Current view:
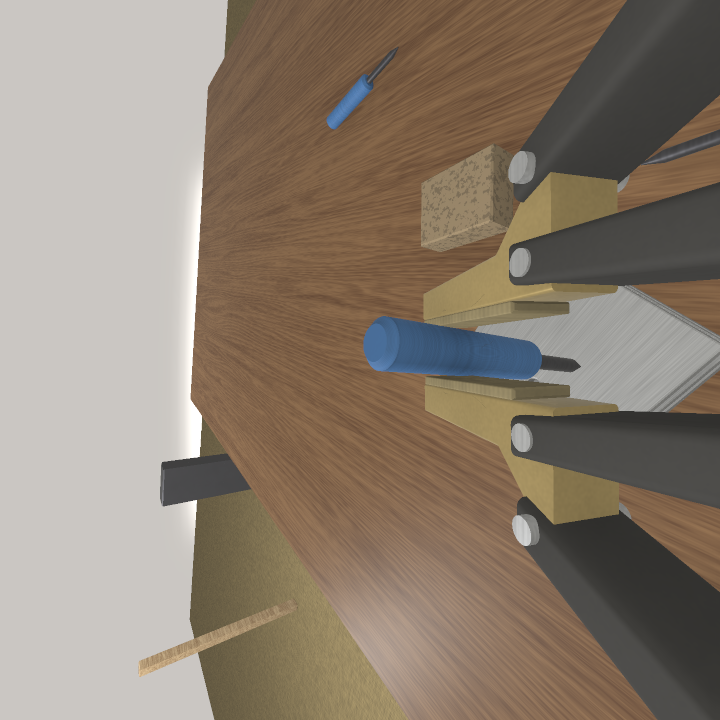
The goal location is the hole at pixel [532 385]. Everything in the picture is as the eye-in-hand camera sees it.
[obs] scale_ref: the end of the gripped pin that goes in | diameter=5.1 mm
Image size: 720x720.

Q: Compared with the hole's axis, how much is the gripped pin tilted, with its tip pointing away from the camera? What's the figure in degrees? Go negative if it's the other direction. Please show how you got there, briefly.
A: Tip at [579, 366]
50 mm back along its center line: [503, 357]
If it were straight, that would be at [505, 365]
The difference has a component of 2.3 px farther from the camera
At about 2.95 px/mm, that's 2.3 / 2.95 = 0.8 mm
Its tail end leans asin(0.8 / 50) = 1° that way, so its tip points closer to the camera
So: -1
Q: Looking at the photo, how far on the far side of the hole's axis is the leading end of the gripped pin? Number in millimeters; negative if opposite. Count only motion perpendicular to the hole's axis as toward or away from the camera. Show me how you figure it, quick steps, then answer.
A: Tip at [579, 366], hole at [532, 385]
Gap along the axis ≈ 4.9 mm
Pushed straight in, it lands at [585, 366]
Its miss has a component of 53.8 px closer to the camera
Scale that way ≈ 2.45 px/mm
Offset = 53.8 / 2.45 = 22.0 mm
So: -22.0
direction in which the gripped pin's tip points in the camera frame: [0.82, 0.07, 0.57]
